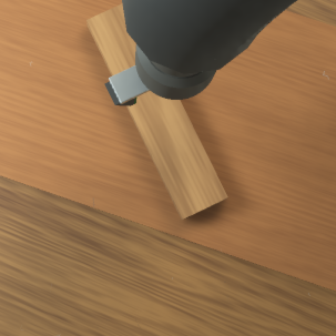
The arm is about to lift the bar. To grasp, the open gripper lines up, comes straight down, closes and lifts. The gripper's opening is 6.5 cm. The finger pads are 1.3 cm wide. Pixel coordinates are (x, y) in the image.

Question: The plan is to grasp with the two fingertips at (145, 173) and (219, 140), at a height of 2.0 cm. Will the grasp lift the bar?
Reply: No.
